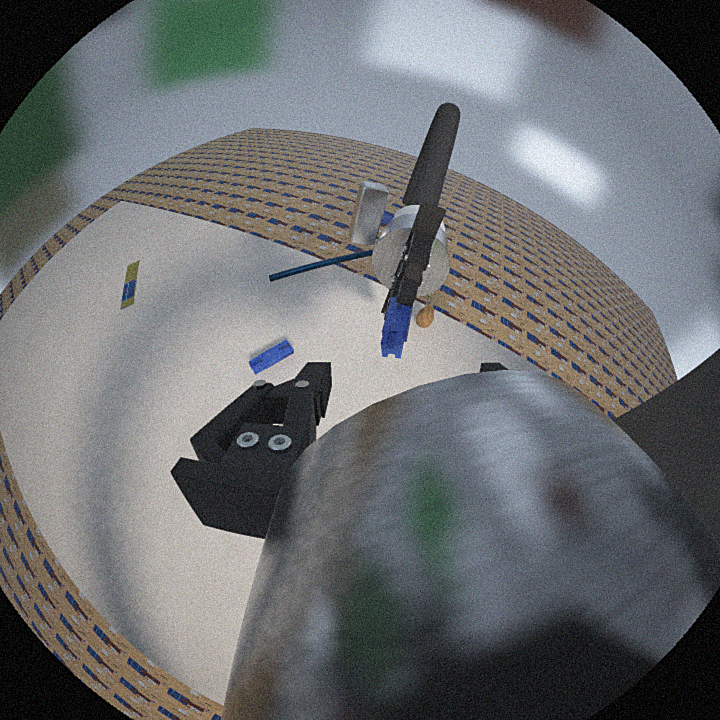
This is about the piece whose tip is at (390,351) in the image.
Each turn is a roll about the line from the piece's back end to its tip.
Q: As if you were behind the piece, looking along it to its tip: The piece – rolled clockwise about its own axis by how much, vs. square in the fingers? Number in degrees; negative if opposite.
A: 21
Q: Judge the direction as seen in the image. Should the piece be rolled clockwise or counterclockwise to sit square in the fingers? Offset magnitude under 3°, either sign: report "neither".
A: Clockwise
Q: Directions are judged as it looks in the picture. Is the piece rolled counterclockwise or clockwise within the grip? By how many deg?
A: Counterclockwise, 21°
